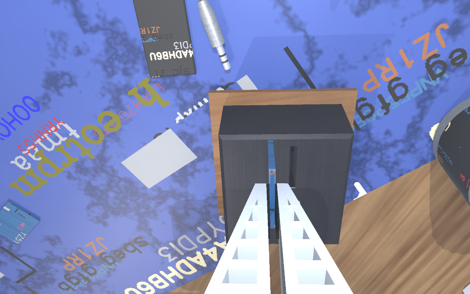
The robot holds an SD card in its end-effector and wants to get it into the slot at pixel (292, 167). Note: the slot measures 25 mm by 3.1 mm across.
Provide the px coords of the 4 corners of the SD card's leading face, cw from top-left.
[268, 139], [272, 139], [272, 190], [267, 190]
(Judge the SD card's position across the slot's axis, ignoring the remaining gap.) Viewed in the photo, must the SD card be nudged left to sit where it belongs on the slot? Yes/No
No
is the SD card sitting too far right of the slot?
no
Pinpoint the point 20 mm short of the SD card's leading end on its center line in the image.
[271, 185]
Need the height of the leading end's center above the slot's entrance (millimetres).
21.0
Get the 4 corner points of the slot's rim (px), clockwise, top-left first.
[290, 146], [297, 146], [294, 187], [288, 187]
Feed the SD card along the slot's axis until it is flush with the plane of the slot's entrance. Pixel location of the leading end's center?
[269, 141]
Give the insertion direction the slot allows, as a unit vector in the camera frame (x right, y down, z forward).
[0.04, -0.53, 0.85]
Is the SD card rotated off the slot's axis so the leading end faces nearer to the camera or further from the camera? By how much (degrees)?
12° further
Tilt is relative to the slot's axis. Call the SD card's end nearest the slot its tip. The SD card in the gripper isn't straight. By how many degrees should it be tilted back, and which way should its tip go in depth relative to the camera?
12°, tip toward the camera
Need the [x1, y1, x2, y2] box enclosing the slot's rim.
[288, 146, 297, 187]
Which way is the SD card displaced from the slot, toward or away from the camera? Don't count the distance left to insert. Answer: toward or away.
toward
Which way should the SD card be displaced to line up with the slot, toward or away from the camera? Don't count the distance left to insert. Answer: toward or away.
away
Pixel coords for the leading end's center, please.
[270, 165]
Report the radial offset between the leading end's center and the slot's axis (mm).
19.7
